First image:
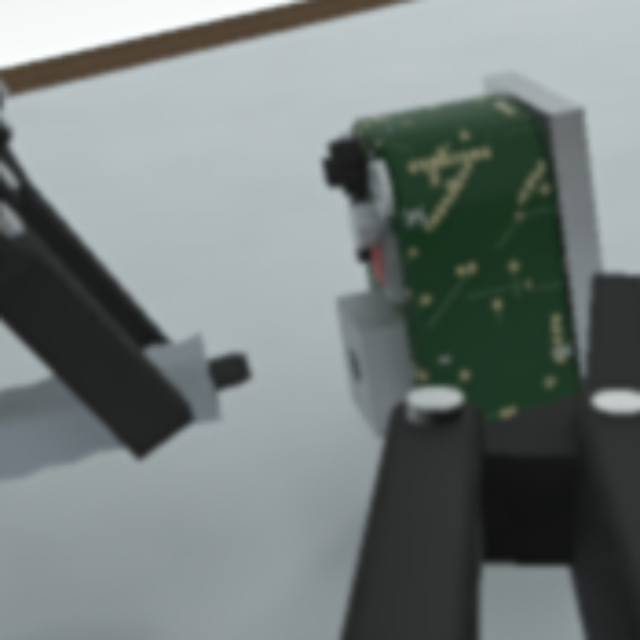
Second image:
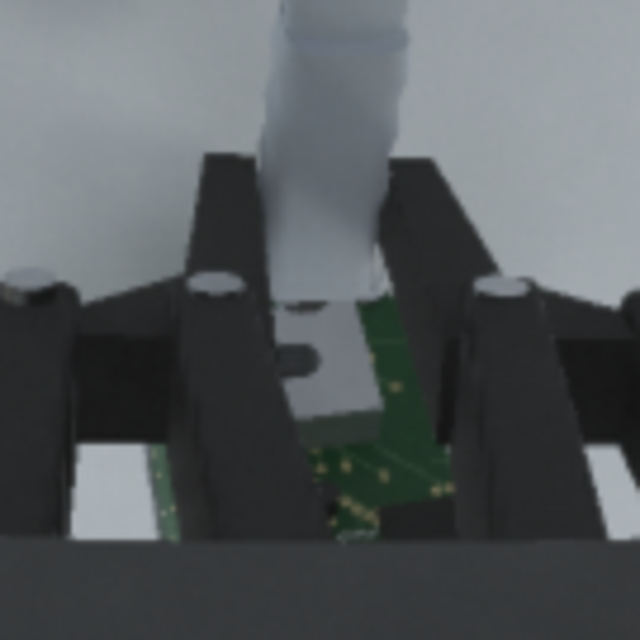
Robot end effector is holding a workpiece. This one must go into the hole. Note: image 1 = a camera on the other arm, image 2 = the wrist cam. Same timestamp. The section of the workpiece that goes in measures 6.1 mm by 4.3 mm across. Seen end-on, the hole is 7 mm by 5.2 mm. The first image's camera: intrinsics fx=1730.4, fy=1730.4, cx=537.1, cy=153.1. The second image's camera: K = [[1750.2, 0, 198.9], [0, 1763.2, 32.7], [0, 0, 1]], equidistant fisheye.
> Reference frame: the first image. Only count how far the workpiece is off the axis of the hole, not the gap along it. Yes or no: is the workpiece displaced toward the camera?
Yes
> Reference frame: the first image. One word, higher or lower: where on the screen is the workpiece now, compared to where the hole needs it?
higher
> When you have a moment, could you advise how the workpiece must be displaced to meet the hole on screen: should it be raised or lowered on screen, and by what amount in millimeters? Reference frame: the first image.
Lowered, 3.7 mm
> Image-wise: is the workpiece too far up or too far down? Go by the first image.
Too far up
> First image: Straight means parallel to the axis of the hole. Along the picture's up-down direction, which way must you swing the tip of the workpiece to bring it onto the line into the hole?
Downward
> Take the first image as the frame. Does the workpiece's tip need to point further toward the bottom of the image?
Yes
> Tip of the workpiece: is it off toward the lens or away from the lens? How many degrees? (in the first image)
Toward the lens, 6°
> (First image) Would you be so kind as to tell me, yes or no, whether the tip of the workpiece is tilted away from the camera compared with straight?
No
